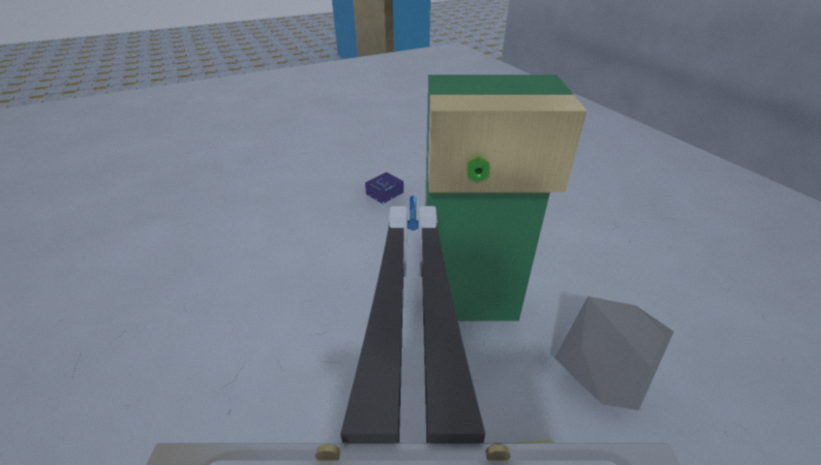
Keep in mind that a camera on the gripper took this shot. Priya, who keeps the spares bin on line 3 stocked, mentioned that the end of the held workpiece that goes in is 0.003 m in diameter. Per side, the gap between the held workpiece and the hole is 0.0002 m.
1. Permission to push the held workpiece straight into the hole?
No. Tilt the held workpiece's back end 3.0° toward the camera, pivoting on its tip. Shift the held workpiece 30.2 mm right and 6.0 mm toward the camera. Then slide it straight in.

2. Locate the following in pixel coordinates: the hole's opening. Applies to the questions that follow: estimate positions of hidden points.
(478, 172)

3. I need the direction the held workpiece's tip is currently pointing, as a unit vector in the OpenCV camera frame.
[0.00, -0.65, 0.76]

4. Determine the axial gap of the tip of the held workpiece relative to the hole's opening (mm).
4.8 mm

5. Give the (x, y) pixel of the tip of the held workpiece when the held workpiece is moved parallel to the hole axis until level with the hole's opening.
(412, 191)

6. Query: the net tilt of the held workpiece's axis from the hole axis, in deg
3.0°
